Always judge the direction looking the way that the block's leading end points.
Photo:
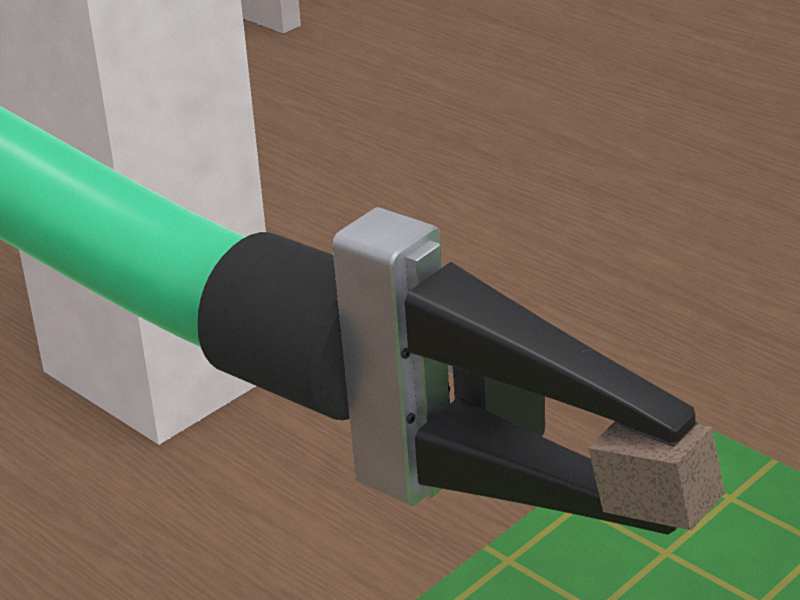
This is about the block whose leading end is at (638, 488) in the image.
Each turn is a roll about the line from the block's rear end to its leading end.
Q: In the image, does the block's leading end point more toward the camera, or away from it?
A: Toward
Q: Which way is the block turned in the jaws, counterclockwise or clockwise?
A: Clockwise
